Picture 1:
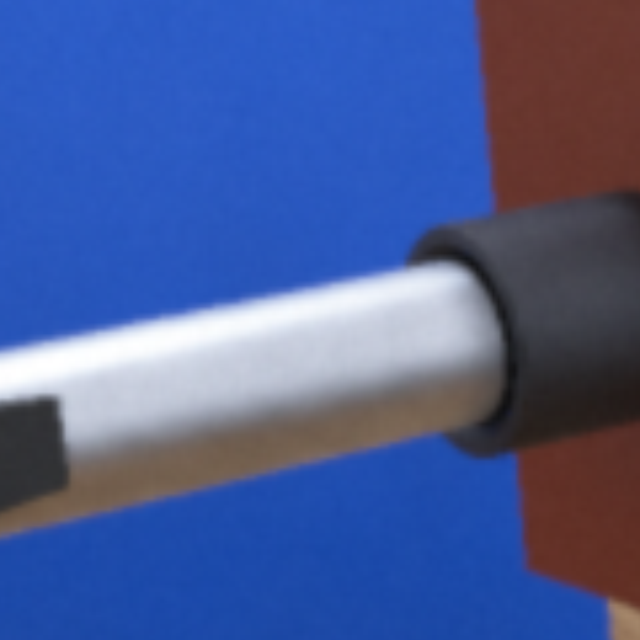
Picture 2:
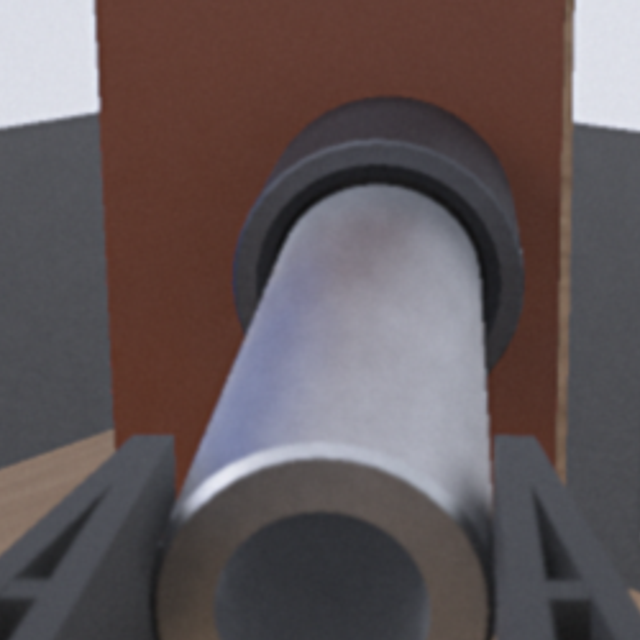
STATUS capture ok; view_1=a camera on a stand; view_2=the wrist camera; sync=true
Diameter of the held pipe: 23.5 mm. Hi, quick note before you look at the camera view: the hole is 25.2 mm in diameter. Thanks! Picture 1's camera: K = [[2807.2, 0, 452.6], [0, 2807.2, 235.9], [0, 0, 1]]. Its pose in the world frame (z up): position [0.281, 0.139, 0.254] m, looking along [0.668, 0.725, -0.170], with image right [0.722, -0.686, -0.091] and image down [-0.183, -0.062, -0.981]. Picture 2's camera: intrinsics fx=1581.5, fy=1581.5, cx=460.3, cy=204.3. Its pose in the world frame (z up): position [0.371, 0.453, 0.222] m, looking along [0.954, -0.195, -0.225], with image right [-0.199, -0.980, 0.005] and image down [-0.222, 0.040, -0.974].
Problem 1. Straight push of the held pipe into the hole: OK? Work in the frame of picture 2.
Yes. It's lined up and straight, so slide it straight in.
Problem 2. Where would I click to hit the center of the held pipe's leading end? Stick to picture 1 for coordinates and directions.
(459, 342)
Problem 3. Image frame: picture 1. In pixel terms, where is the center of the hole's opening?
(460, 342)
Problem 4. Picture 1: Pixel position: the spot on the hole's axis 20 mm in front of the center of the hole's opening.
(339, 369)
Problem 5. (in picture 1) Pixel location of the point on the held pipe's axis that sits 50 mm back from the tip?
(143, 412)
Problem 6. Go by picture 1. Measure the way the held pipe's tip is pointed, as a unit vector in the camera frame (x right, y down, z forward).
[0.84, -0.17, 0.51]
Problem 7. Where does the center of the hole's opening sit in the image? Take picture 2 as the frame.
(378, 284)
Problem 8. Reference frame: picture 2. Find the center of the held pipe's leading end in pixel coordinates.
(378, 284)
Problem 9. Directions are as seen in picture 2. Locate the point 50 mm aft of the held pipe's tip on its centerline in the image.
(351, 444)
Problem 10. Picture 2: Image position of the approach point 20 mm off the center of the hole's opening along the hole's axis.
(369, 337)
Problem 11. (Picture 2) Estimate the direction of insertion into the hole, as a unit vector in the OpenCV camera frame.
[0.00, -0.23, 0.97]
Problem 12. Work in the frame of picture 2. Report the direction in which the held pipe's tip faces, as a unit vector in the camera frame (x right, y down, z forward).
[0.00, -0.23, 0.97]
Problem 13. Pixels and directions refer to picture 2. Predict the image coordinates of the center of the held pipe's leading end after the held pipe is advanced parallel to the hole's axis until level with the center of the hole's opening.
(378, 283)
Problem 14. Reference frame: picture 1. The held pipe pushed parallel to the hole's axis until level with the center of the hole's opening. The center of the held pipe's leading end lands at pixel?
(460, 342)
